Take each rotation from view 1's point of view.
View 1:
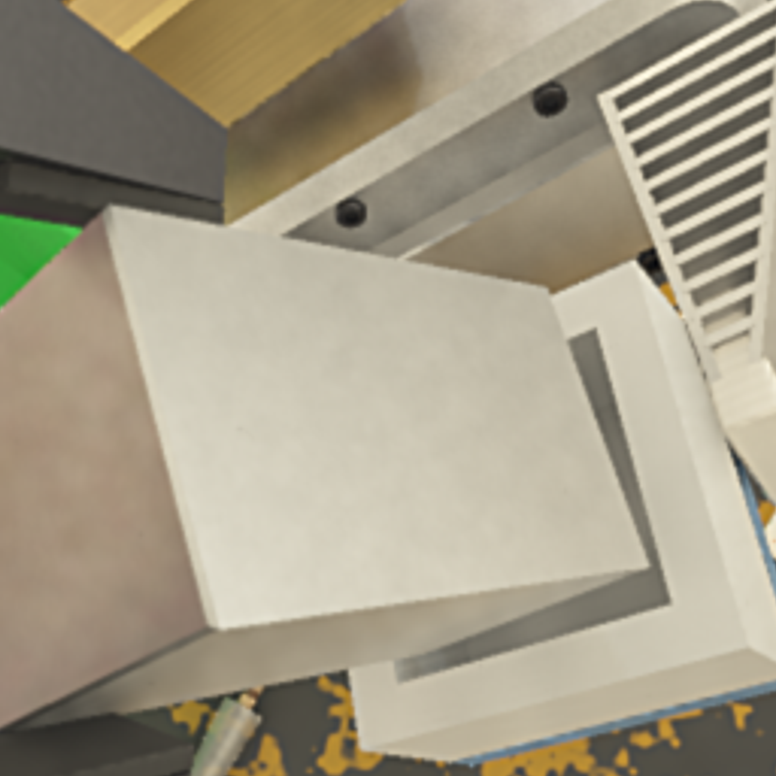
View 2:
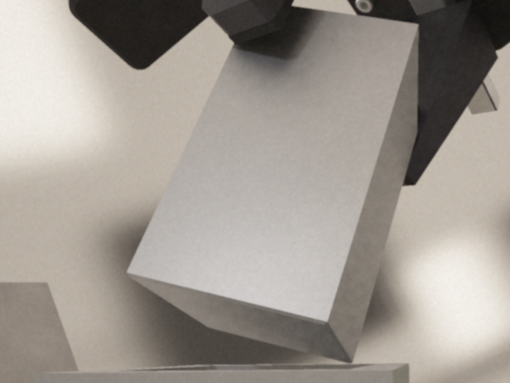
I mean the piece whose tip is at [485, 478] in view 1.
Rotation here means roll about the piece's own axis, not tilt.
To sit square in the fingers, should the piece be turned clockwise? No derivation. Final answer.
Yes
